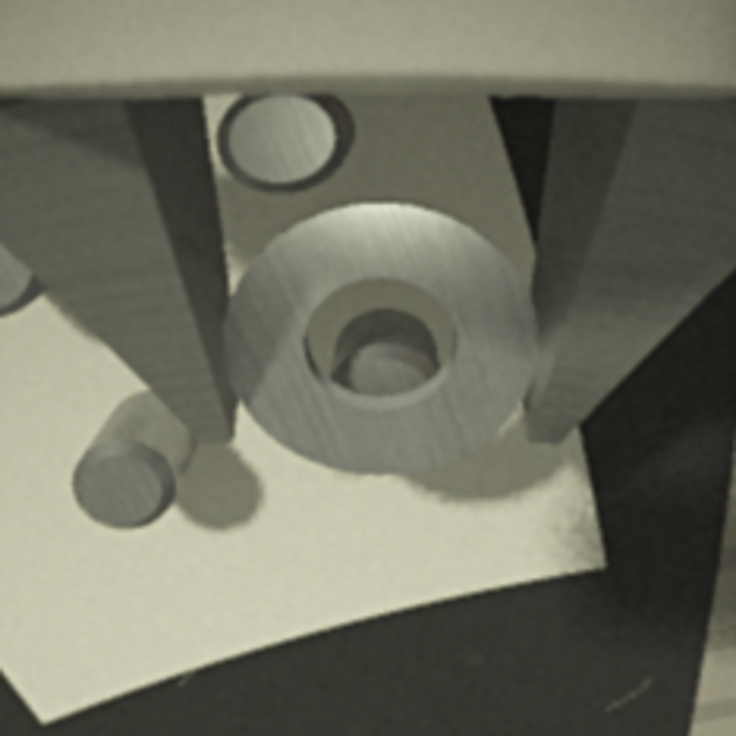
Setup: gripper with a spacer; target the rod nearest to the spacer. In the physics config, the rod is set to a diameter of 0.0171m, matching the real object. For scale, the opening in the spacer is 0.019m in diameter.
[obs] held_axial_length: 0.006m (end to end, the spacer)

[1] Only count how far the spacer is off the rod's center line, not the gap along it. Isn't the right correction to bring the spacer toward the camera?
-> No

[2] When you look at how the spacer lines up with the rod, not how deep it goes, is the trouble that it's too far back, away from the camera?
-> No

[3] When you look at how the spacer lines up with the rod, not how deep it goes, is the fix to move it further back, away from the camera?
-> Yes

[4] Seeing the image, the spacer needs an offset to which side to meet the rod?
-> The right
